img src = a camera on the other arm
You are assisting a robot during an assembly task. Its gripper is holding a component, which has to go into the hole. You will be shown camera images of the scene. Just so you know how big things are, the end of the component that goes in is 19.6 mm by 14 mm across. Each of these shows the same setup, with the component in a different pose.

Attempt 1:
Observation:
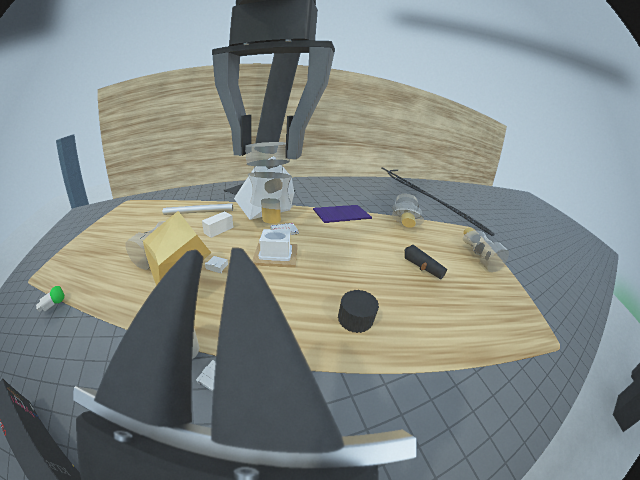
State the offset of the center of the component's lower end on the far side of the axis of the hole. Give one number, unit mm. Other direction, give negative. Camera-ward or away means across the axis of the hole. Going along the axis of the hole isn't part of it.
+2.3
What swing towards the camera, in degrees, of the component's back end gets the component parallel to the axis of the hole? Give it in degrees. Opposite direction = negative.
+3
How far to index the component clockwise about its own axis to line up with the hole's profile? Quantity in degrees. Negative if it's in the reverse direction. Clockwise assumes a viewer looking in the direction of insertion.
-28

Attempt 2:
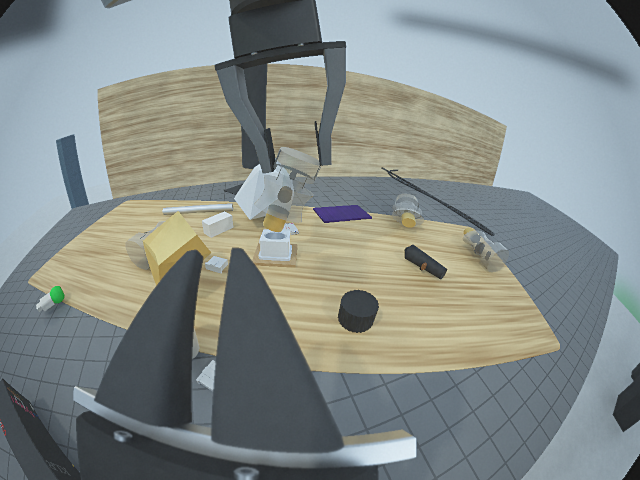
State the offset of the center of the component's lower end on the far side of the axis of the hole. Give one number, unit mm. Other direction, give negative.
-5.2
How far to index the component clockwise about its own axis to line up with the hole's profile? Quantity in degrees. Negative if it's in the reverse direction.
-1

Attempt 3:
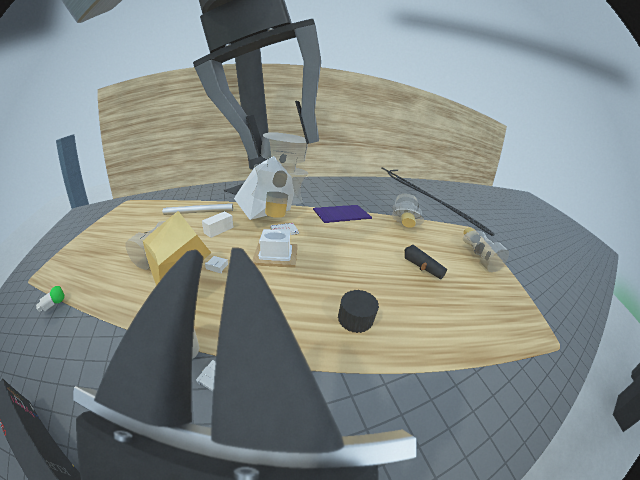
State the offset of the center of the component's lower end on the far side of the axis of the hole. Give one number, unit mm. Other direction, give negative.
0.0
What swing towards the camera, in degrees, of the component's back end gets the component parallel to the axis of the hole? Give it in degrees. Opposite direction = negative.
-5
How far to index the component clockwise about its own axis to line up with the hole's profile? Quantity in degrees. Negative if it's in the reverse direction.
+1
